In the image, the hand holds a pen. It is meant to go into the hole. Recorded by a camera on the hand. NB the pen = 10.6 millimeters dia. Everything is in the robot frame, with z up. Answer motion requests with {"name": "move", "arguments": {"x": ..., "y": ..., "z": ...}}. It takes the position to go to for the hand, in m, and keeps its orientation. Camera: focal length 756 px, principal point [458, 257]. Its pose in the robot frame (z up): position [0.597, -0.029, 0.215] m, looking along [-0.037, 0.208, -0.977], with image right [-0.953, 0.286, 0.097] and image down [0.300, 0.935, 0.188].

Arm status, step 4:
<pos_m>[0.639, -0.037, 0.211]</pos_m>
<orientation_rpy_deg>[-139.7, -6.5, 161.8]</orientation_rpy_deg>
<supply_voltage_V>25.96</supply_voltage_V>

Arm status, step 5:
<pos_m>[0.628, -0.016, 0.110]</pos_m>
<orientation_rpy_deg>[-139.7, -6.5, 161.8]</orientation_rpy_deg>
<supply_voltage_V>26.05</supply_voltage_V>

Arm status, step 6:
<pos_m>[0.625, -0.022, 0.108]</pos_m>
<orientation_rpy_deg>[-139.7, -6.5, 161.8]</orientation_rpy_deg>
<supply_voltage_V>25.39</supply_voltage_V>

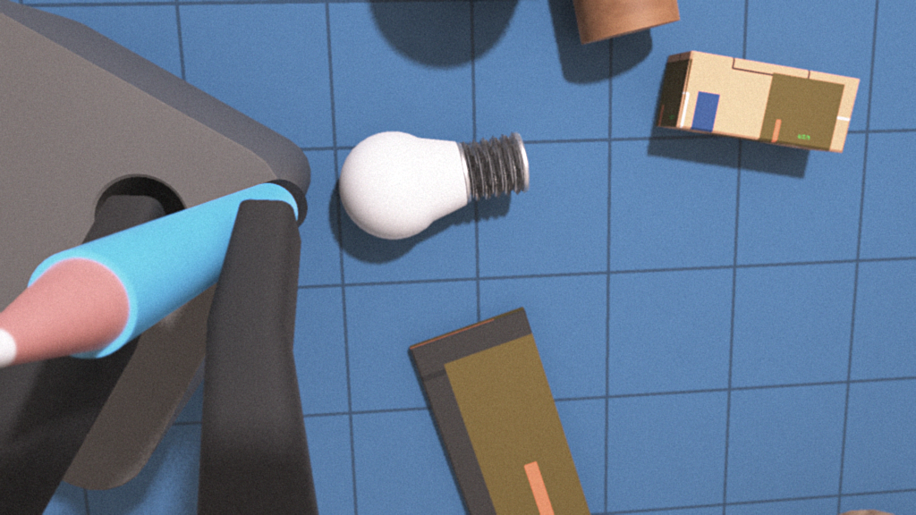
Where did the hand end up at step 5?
[0.628, -0.016, 0.110]
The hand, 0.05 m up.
{"name": "move", "arguments": {"x": 0.625, "y": -0.022, "z": 0.158}}
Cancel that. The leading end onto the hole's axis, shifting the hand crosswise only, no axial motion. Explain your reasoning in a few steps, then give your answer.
Now at [0.625, -0.022, 0.108]
Move by [0.028, -0.005, 0.000]
x: 0.625 + 0.028 = 0.653
y: -0.022 - 0.005 = -0.027
z: 0.108 + 0.000 = 0.108
Answer: {"name": "move", "arguments": {"x": 0.653, "y": -0.027, "z": 0.108}}
